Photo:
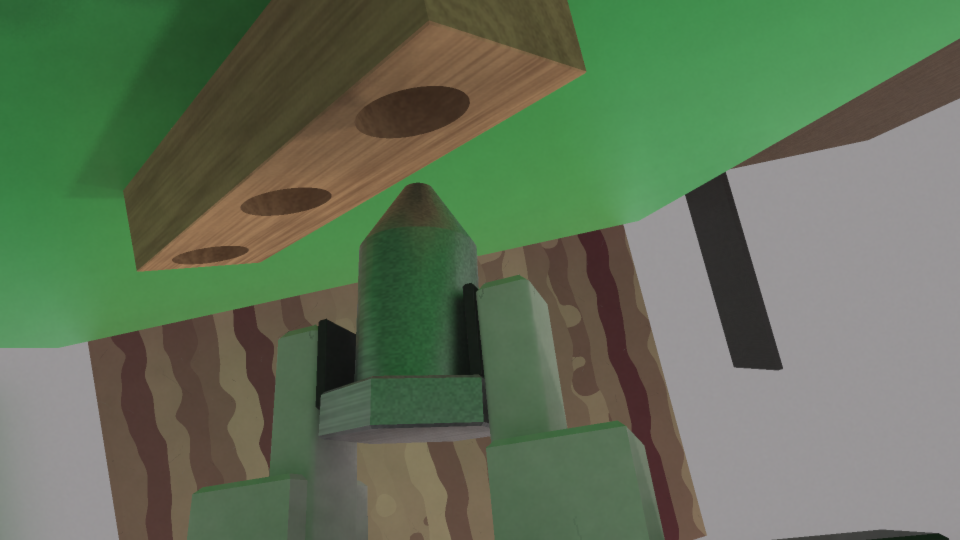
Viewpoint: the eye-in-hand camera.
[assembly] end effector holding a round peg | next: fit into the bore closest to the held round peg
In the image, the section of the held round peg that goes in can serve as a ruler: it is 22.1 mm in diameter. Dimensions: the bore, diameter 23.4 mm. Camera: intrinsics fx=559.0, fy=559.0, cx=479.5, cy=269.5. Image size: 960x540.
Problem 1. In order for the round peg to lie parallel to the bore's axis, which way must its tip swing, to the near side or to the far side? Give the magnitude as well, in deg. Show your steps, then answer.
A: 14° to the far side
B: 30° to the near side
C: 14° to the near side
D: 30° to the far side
If it were straight, the round peg would be seen about 75° from end-on
It's seen about 61° from end-on
Its tail end leans 75 - 61 = 14° to the near side, so its tip points to the far side
Answer: C

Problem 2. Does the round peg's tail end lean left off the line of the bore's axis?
yes

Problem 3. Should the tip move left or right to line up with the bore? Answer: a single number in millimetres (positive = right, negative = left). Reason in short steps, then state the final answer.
Tip at [418, 190], bore at [413, 114]
Gap along the axis ≈ 15.3 mm
Pushed straight in, it lands at [401, 117]
Its miss has a component of 11.8 px left
Scale that way ≈ 4.99 px/mm
Offset = 11.8 / 4.99 = 2.4 mm
Answer: 2.4

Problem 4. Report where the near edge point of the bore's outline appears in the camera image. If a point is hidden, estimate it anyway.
[407, 88]

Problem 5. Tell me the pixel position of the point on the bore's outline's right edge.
[469, 102]

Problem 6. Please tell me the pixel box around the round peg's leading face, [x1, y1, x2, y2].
[403, 182, 432, 197]

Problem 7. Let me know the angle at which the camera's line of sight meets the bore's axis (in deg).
67°

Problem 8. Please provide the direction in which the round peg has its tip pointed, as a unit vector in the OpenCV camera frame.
[-0.05, -0.93, 0.36]

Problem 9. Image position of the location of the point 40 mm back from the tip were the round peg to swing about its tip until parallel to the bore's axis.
[464, 389]
